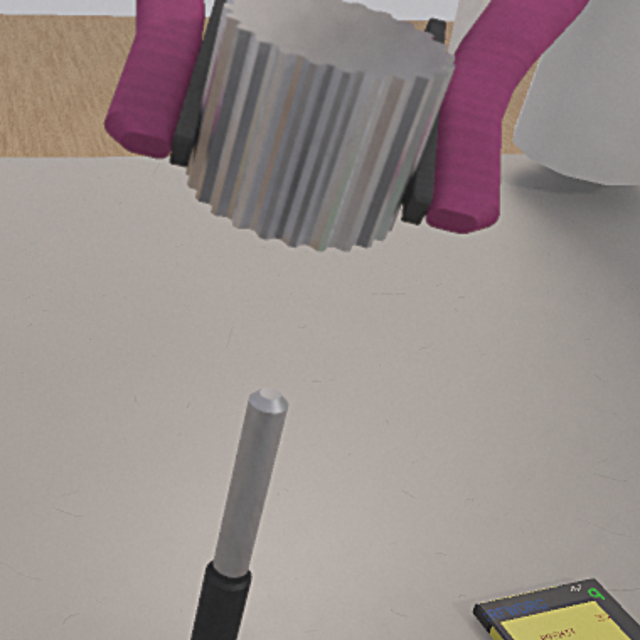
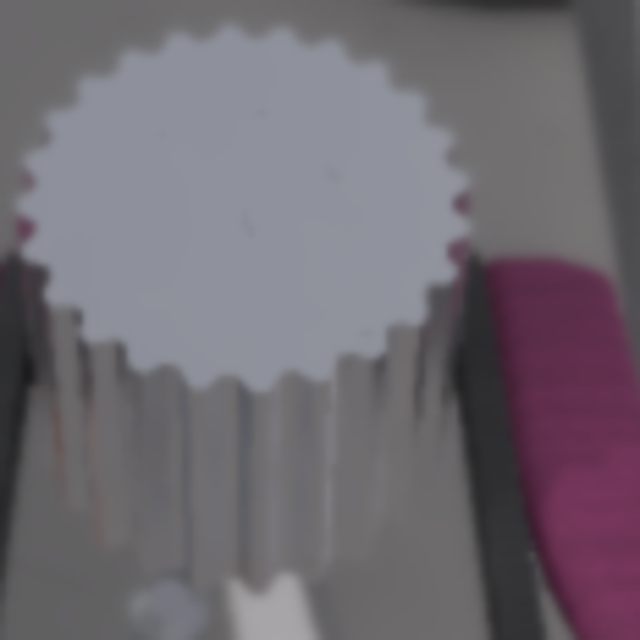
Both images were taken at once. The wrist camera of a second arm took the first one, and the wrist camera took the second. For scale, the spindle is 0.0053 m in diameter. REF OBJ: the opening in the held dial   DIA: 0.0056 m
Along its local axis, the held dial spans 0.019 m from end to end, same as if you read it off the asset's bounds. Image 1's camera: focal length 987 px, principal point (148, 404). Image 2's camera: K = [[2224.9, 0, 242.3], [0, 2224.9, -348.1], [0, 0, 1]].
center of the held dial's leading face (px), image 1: (289, 195)
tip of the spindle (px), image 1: (270, 393)
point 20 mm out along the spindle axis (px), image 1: (302, 254)
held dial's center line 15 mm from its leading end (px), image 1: (328, 69)
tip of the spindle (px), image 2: (170, 599)
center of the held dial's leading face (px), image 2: (243, 399)
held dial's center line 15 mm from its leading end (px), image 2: (243, 241)
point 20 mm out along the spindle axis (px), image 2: (186, 454)
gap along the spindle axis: 27 mm
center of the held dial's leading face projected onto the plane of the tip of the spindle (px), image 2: (214, 602)
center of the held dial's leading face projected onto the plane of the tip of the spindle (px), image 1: (247, 389)

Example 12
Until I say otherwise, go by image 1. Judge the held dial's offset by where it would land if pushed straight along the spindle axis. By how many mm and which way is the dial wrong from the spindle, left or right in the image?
3 mm left

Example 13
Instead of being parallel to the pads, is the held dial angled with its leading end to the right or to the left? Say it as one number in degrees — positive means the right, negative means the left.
0

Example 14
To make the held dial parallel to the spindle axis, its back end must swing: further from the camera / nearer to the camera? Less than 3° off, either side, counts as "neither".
further

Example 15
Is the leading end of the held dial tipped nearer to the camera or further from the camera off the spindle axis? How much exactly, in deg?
further, 4°

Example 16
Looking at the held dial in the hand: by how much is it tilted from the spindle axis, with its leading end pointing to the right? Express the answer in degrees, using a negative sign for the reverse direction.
-4

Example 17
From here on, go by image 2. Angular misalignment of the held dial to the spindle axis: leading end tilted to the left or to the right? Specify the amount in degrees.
right, 5°

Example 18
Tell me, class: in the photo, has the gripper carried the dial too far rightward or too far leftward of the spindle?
It has carried it too far rightward.

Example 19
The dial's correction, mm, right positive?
-3 mm
